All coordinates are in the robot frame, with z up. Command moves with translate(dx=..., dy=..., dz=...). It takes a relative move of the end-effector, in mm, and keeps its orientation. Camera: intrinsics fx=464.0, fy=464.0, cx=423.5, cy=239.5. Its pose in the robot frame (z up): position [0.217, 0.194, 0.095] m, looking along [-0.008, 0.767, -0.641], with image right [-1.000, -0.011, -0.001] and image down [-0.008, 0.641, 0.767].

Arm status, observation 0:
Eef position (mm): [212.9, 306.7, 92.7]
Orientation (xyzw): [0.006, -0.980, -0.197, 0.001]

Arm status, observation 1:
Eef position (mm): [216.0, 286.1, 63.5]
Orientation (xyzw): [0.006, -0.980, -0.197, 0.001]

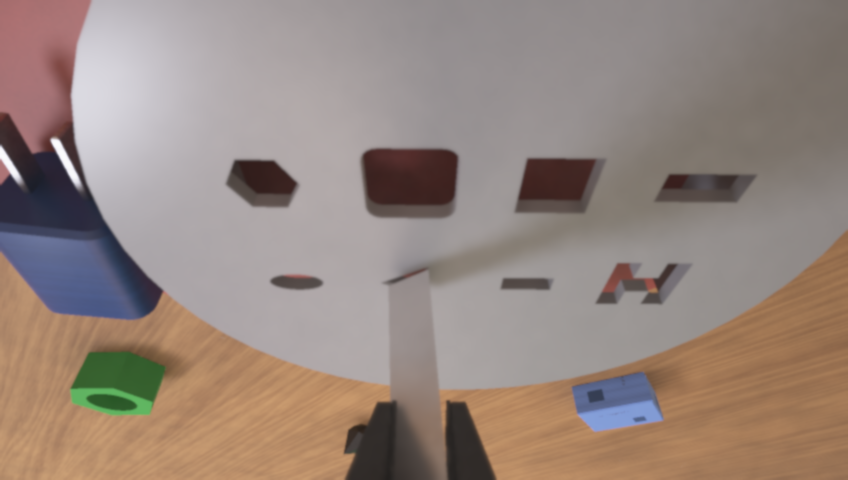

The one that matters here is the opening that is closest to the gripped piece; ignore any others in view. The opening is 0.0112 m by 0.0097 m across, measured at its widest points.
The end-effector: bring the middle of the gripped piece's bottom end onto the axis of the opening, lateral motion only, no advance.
translate(dx=0.8, dy=2.5, dz=0.0)
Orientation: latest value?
[0.006, -0.980, -0.197, 0.001]
